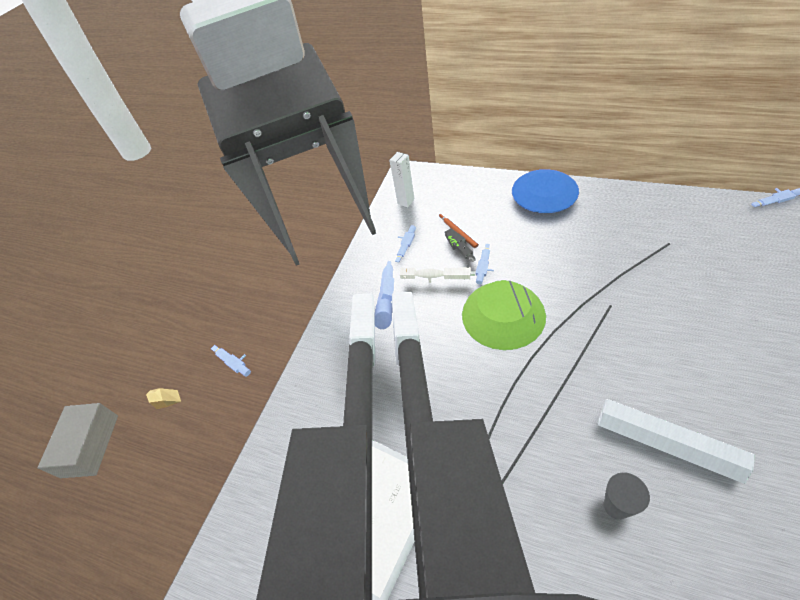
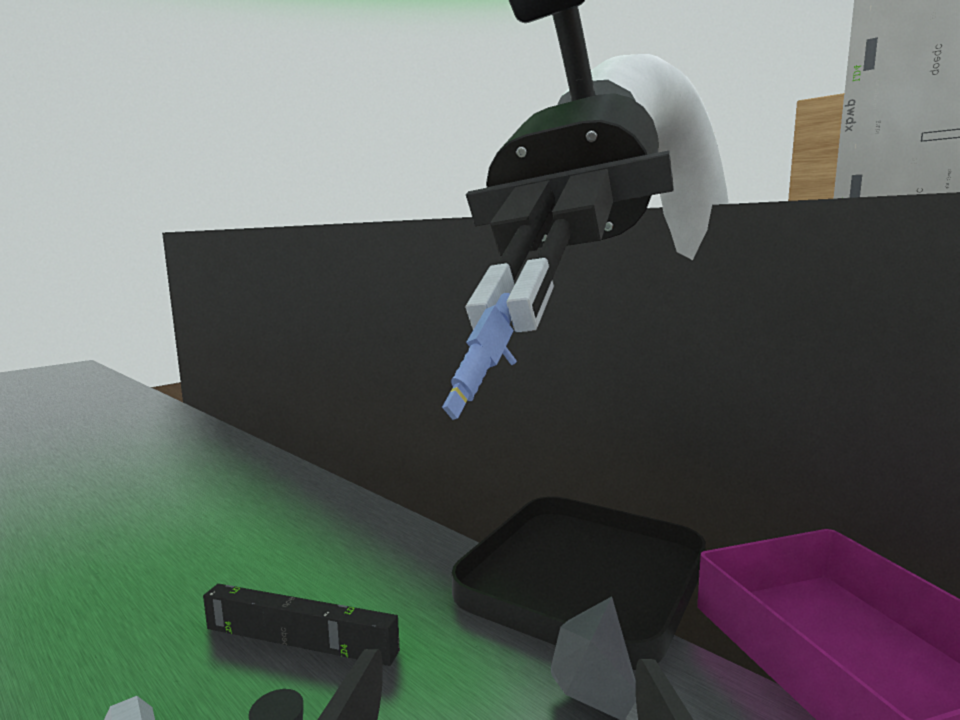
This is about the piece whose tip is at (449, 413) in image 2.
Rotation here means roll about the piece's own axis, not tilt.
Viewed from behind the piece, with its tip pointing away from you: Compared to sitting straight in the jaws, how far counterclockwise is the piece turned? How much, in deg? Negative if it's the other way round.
-19
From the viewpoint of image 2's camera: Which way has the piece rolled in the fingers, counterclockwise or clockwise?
counterclockwise
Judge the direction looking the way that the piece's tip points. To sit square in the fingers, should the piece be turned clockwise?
no
